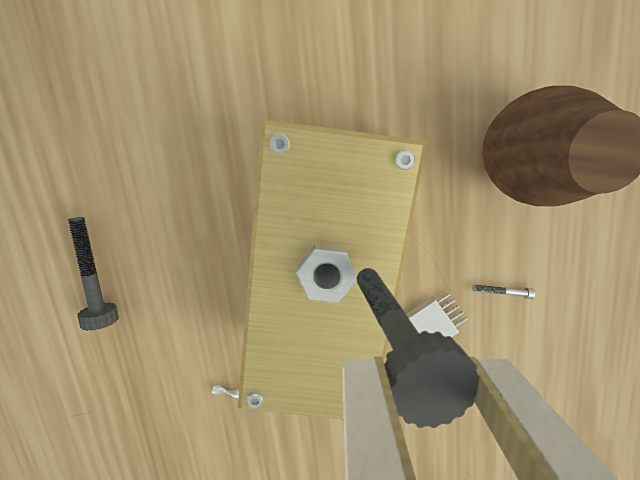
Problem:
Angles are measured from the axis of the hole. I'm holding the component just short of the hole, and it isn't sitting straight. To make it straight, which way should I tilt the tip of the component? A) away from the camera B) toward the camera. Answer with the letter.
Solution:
A

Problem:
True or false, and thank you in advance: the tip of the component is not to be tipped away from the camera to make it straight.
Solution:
False

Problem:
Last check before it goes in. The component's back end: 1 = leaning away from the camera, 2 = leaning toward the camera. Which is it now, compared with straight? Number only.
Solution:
1

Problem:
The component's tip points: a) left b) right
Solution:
a

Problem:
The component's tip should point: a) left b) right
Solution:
b

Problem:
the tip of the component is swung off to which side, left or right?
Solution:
left

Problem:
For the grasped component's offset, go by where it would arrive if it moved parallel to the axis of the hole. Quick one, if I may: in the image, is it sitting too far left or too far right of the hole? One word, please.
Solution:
right
